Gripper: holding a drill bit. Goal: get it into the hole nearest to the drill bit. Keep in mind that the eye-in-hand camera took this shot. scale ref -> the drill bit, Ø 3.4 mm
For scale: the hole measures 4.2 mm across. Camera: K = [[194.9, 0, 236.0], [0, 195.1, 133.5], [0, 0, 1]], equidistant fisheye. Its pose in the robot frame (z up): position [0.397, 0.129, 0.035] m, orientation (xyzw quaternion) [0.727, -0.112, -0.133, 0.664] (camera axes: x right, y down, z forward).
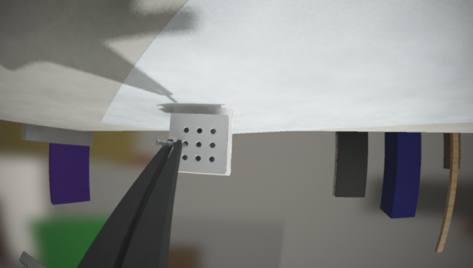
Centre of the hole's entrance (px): [185, 143]
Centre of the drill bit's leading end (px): [184, 145]
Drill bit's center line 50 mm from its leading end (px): [158, 142]
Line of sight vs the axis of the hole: 15 deg
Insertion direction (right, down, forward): [0.00, 0.08, 1.00]
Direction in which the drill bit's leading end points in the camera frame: [0.00, 0.08, 1.00]
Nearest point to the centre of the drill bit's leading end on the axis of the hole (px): [183, 143]
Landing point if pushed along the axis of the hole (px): [186, 145]

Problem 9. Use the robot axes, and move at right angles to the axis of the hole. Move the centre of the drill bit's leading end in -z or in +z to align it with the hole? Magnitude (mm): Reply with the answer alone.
-z, 1 mm

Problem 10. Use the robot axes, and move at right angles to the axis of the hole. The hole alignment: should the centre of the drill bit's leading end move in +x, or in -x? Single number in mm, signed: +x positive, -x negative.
-1

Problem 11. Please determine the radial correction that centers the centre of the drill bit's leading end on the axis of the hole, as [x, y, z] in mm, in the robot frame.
[-1.1, 0.4, -1.5]

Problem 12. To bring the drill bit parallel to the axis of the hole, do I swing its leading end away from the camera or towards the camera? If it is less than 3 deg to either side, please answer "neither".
neither

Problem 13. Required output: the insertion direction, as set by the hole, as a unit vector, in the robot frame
[-0.34, -0.94, 0.00]
